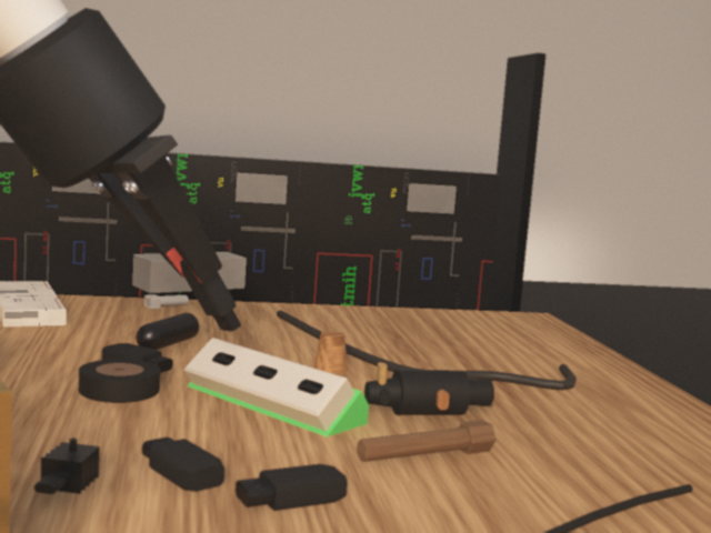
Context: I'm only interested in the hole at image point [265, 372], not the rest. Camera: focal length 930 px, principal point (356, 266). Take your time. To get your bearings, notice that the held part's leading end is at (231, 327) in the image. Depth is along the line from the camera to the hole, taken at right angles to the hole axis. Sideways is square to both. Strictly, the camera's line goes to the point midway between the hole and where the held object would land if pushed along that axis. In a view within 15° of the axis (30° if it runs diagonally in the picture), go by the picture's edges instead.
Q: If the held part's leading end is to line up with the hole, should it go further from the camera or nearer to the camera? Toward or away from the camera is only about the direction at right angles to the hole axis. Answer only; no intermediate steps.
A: Nearer
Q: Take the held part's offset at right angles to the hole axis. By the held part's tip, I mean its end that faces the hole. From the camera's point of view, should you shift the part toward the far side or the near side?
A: The near side
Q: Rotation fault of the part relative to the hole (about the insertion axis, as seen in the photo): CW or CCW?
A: CW
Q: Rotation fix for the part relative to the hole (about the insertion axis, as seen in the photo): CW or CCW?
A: CCW
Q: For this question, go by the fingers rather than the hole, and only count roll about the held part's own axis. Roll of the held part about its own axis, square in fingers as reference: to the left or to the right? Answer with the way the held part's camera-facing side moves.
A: Right
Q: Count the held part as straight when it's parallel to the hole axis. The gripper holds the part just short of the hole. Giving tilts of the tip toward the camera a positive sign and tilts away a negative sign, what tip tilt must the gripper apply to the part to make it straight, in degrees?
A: -16°
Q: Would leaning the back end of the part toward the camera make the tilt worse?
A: No
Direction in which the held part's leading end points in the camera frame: [0.42, 0.84, 0.34]
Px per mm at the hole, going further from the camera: 1.1
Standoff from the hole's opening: 26 mm
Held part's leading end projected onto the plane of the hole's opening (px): (249, 358)
